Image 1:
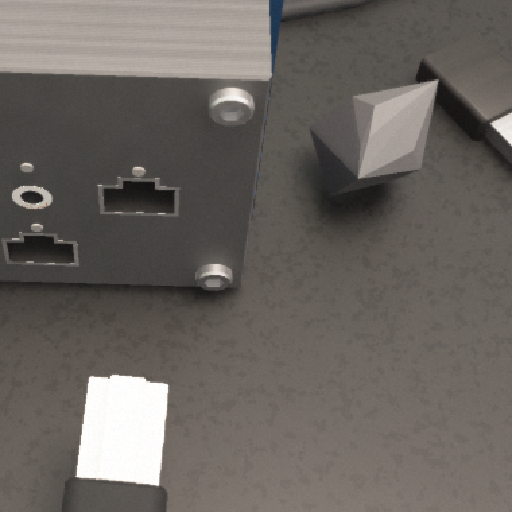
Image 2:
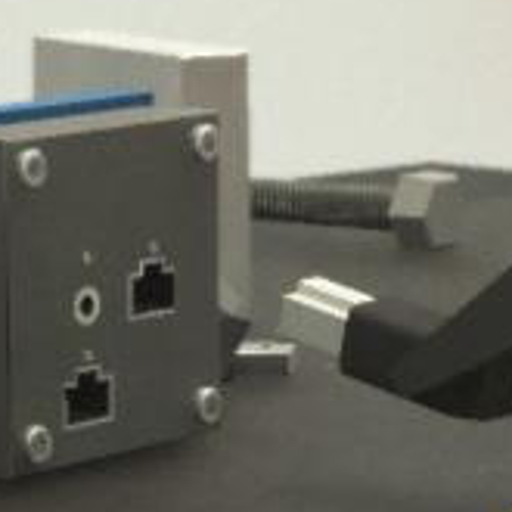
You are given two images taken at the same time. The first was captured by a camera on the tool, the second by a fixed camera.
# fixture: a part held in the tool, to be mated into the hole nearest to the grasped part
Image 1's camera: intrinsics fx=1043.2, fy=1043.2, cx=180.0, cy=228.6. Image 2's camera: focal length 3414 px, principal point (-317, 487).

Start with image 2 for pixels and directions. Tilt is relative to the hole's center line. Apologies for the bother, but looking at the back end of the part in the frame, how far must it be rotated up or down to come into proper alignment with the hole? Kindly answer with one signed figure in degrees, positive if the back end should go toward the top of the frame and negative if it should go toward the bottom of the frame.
+12°
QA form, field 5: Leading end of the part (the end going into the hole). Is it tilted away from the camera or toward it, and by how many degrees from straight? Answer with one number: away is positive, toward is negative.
2°
